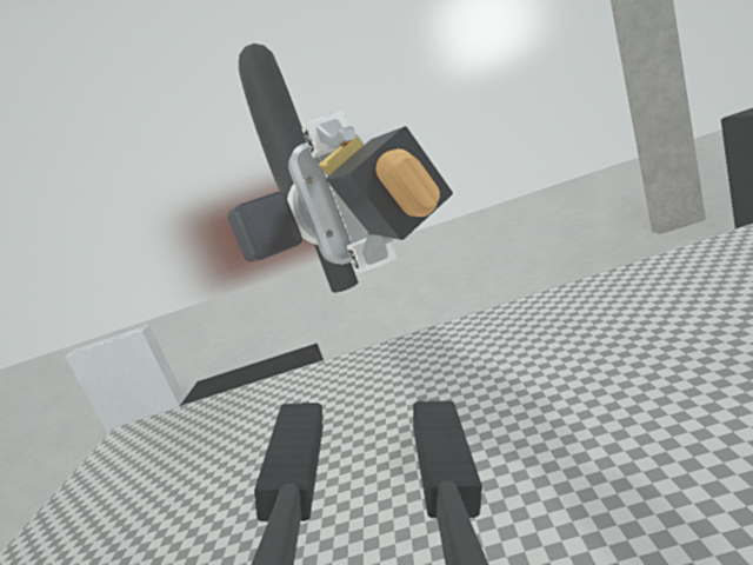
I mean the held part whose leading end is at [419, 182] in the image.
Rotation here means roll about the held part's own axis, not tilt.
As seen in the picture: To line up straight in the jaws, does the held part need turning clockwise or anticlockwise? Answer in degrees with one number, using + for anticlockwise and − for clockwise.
-20
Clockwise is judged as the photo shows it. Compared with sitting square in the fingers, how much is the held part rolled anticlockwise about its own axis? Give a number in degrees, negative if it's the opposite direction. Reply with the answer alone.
20
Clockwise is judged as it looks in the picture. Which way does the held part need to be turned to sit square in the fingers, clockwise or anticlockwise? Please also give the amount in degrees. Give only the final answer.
clockwise, 20°
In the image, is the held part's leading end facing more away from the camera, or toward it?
toward
